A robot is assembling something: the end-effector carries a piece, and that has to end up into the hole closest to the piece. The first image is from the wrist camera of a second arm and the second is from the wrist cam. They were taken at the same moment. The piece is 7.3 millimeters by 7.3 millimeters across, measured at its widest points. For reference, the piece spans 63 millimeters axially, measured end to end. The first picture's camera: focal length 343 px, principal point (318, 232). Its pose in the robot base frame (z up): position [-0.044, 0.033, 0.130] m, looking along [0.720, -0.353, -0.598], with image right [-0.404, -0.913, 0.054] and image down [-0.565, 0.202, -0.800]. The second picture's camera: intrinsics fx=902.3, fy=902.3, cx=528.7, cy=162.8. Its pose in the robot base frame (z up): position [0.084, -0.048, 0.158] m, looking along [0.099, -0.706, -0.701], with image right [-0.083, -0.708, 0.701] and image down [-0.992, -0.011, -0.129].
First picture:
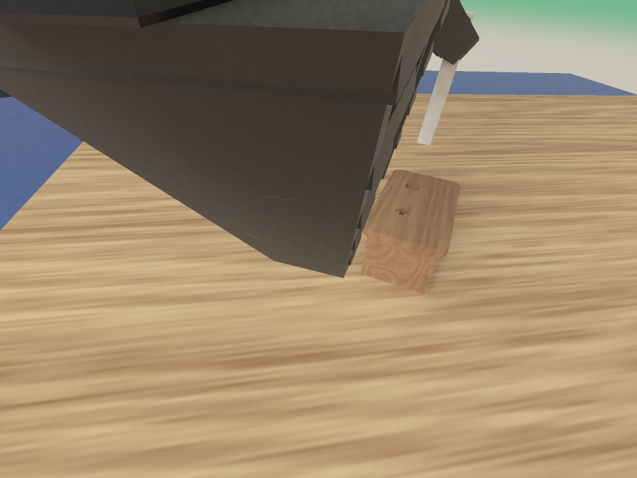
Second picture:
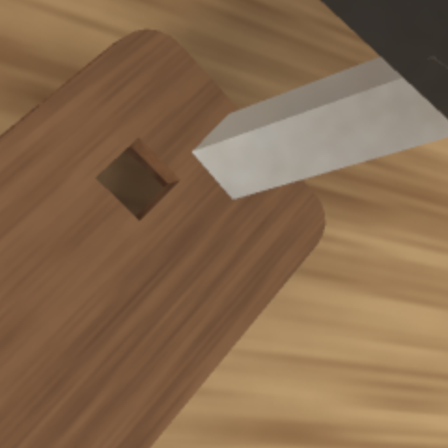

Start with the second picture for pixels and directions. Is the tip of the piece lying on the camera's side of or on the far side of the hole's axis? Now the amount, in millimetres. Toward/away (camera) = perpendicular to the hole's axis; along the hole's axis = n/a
0 mm
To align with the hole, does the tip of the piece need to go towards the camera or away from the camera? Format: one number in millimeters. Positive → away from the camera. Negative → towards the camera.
0
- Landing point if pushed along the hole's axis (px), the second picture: (137, 183)
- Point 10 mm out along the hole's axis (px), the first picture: (416, 171)
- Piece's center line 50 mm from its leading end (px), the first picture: (456, 42)
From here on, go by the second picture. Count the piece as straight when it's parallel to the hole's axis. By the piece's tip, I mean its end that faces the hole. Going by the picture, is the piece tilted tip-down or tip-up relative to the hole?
tip-down
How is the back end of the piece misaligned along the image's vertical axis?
Tilted up
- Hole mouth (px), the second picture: (139, 178)
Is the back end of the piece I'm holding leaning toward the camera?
No.
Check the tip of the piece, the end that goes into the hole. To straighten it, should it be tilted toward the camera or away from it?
Away from it
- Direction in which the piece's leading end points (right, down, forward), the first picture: [-0.17, 0.86, 0.47]
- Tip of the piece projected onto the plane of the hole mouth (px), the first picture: (413, 186)
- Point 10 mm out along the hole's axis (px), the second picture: (169, 170)
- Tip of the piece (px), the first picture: (423, 143)
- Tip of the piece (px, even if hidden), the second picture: (228, 157)
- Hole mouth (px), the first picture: (413, 185)
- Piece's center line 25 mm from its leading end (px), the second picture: (378, 107)
